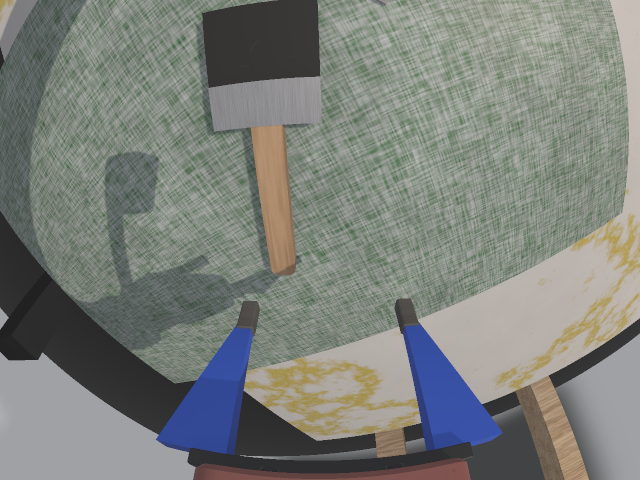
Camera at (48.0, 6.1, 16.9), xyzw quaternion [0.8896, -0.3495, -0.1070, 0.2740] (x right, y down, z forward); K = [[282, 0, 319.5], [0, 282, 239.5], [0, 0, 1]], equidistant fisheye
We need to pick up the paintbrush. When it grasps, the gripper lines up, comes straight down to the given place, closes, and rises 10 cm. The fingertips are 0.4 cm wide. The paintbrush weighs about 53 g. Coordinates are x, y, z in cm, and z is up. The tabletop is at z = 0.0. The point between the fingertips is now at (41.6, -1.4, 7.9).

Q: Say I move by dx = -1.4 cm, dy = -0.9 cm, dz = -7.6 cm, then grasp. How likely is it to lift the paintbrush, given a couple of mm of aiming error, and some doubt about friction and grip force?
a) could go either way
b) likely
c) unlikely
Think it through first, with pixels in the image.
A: Open fingertips: (274, 242) and (364, 241)
Their height above the table: 0.3 cm
Way in: a finger hits the paintbrush at (271, 246).
Answer: c
